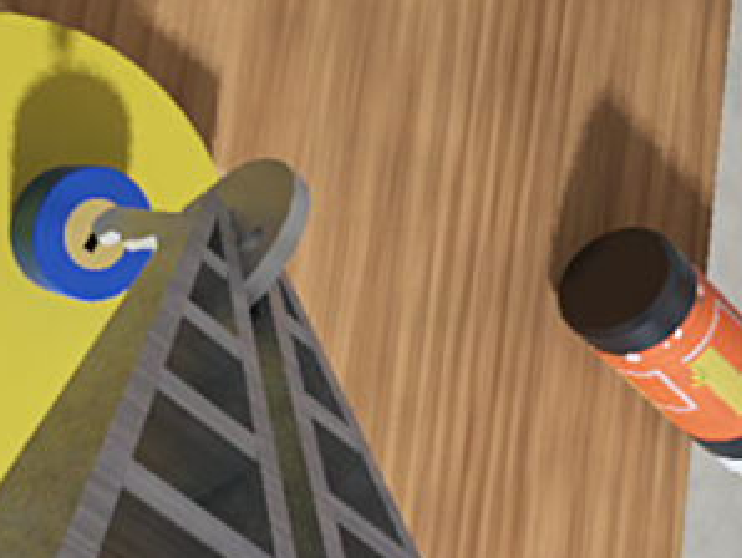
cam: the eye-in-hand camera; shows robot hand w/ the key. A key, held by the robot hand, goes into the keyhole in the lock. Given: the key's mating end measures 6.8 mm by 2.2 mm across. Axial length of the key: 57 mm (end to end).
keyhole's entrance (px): [96, 234]
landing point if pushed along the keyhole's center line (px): [81, 222]

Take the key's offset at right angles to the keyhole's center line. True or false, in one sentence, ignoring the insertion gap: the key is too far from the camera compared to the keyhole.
False, it is not too far from the camera.

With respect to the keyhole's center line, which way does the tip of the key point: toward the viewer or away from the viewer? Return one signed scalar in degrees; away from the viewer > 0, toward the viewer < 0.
1

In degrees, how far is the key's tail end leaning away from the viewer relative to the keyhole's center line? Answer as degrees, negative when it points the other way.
-1
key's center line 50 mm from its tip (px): [252, 245]
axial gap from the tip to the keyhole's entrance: 7 mm

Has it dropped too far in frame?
No
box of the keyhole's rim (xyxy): [82, 214, 111, 254]

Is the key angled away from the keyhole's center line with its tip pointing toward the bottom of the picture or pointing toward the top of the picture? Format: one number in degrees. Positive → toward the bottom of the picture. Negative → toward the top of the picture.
0

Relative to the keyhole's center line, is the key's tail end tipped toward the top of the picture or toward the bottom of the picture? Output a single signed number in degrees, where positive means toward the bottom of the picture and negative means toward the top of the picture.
0
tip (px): [98, 225]
